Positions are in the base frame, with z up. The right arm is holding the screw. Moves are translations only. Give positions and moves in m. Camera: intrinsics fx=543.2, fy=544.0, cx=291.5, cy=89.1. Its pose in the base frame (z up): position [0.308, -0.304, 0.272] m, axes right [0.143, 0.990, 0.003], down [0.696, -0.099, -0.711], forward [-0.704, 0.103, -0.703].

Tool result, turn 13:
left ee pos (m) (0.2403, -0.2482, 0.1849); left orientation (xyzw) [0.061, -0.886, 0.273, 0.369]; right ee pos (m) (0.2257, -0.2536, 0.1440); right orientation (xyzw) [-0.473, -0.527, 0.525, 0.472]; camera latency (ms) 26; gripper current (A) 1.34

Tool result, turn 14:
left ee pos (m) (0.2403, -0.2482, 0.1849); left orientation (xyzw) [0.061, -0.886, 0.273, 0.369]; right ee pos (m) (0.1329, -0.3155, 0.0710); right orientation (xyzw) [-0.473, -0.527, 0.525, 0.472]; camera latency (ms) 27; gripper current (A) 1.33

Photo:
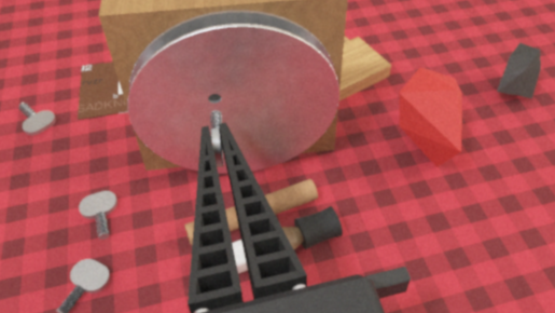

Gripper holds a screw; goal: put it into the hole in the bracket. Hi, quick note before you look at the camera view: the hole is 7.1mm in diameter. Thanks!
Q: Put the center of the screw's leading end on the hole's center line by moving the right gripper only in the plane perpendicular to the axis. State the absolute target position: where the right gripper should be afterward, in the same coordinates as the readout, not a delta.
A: (0.1329, -0.3155, 0.0710)
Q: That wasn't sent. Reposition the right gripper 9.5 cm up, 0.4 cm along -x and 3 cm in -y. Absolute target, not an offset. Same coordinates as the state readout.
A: (0.1289, -0.3455, 0.1660)
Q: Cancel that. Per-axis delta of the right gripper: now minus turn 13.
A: (-0.0928, -0.0619, -0.0730)
